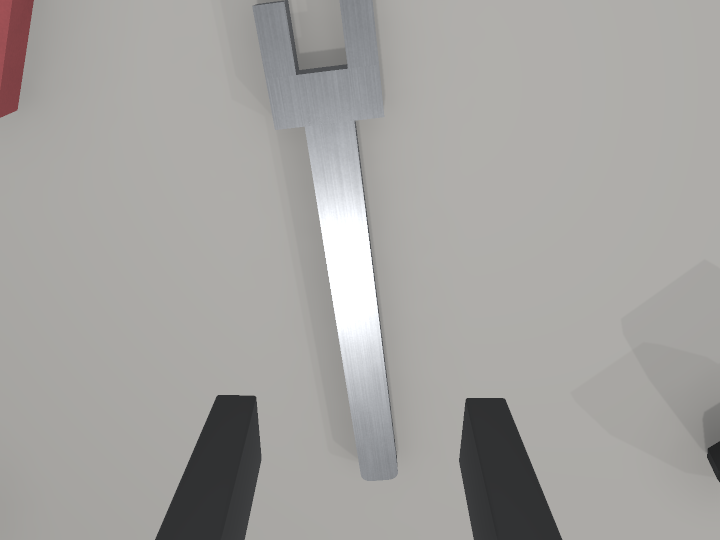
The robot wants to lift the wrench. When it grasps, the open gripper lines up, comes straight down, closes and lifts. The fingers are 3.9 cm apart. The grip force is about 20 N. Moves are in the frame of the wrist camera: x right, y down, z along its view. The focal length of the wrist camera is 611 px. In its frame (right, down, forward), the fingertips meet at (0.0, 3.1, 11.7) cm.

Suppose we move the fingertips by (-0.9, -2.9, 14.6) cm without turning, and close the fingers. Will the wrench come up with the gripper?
Yes

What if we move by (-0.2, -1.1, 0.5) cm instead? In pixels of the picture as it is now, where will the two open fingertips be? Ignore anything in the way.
(254, 366) and (449, 368)

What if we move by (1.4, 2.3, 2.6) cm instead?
(337, 496) and (503, 498)
